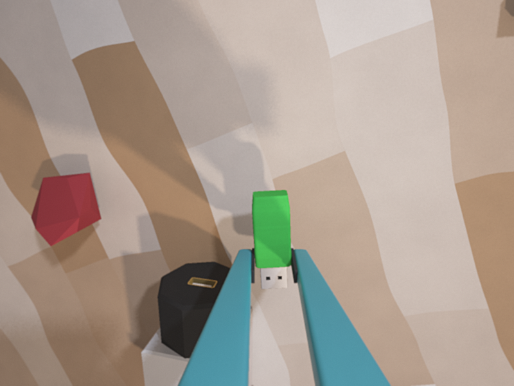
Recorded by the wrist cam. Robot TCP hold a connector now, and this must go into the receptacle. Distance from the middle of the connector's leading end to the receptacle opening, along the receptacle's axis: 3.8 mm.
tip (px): (274,285)
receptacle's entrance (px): (202,282)
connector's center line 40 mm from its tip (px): (270,204)
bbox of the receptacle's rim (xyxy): [188, 278, 216, 287]
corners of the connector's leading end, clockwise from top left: (261,283), (286,282), (287,288), (261,289)
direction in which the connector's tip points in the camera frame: [0.06, 0.95, 0.31]
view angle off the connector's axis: 56 deg
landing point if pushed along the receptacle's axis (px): (274,293)
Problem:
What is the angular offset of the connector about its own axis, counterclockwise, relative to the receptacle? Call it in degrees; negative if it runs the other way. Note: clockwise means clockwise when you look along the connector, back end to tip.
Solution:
13
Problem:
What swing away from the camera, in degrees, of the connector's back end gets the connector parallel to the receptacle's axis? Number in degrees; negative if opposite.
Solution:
0
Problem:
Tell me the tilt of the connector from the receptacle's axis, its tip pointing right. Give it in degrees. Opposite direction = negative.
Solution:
4
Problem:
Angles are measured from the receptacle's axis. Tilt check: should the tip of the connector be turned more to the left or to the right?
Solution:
left
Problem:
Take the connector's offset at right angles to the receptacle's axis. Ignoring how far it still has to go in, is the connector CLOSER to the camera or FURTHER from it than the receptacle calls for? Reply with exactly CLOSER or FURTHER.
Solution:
CLOSER
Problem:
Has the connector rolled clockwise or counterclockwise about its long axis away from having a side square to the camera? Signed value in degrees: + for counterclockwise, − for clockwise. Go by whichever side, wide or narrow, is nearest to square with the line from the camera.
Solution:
1
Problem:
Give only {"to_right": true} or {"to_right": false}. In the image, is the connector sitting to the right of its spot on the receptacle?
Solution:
{"to_right": true}
